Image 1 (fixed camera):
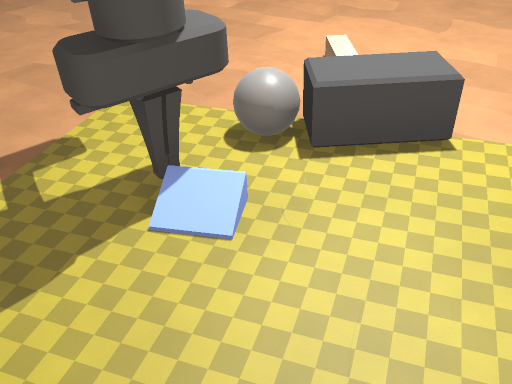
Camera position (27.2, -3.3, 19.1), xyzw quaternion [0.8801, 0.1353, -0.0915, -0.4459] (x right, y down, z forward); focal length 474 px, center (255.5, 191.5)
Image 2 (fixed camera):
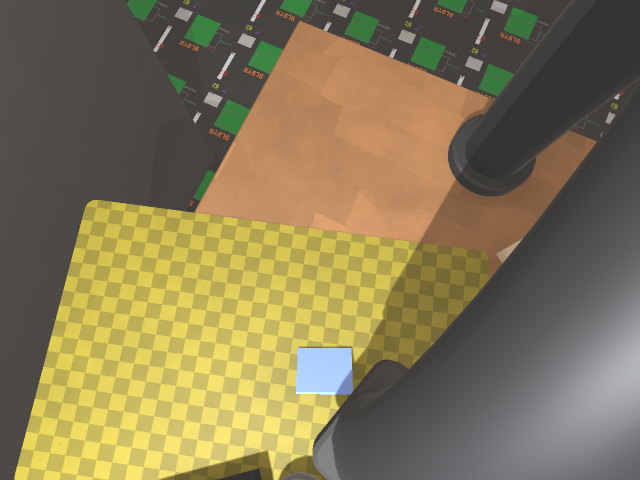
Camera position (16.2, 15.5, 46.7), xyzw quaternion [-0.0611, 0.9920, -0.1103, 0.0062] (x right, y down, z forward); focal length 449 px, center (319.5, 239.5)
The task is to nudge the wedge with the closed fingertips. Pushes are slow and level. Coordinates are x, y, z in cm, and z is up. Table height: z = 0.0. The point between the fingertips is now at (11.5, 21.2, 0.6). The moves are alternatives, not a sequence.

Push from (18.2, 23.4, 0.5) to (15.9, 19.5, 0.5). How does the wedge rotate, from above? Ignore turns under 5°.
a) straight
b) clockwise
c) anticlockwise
b

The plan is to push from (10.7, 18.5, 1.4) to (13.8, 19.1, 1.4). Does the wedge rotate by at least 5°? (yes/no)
yes

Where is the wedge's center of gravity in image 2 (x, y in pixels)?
(324, 375)

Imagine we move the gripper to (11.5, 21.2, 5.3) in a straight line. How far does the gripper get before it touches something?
All the way

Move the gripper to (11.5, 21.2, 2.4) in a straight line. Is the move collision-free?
Yes.

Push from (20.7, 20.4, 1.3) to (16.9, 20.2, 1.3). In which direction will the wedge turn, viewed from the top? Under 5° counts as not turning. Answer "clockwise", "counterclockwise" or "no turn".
counterclockwise

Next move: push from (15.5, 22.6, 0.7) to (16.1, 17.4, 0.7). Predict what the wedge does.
It slides, and turns clockwise by about 45° (seen from above).

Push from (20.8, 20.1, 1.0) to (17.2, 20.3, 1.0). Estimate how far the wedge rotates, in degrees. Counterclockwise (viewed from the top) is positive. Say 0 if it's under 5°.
13

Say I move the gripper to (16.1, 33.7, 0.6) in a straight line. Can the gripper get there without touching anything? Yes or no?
No

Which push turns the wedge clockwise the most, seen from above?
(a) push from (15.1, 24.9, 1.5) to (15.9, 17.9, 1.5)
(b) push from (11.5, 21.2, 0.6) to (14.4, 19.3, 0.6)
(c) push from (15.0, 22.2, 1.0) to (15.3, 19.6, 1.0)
(a)
